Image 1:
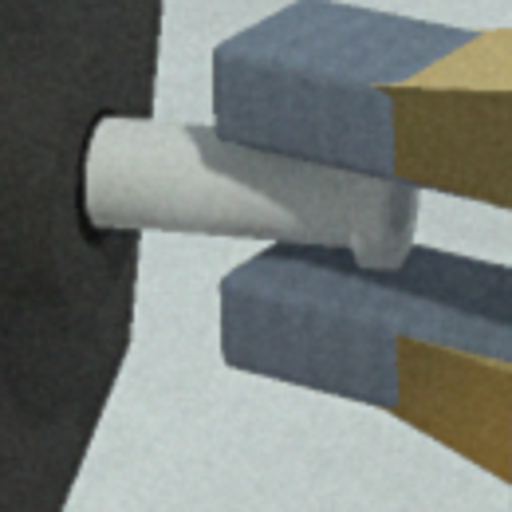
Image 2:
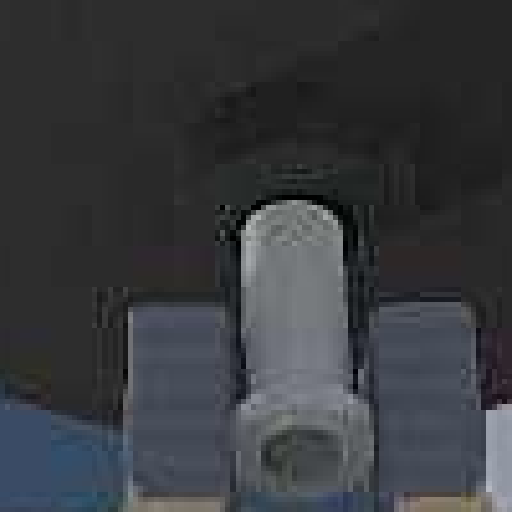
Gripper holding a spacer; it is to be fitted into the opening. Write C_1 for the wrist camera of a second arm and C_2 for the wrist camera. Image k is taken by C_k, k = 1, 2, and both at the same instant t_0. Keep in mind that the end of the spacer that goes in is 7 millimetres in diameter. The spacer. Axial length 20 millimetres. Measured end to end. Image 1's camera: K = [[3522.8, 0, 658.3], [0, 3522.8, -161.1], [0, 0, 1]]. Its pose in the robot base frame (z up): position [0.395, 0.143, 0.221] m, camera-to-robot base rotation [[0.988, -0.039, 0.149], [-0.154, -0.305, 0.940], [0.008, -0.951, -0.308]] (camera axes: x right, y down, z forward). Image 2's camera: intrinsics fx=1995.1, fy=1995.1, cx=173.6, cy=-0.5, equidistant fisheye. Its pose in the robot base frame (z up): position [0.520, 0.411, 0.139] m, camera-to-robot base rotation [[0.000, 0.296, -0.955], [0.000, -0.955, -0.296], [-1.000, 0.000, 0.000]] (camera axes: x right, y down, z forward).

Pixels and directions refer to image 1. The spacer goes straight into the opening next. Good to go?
Yes. It's lined up and straight, so slide it straight in.
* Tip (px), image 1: (104, 171)
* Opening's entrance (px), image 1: (100, 177)
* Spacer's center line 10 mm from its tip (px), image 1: (254, 184)
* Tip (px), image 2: (292, 236)
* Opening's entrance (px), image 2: (295, 238)
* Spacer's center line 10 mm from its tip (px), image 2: (297, 342)
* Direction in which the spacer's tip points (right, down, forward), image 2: [0.01, -0.61, 0.79]
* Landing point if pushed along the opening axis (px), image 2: (292, 234)
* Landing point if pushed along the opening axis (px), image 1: (102, 171)
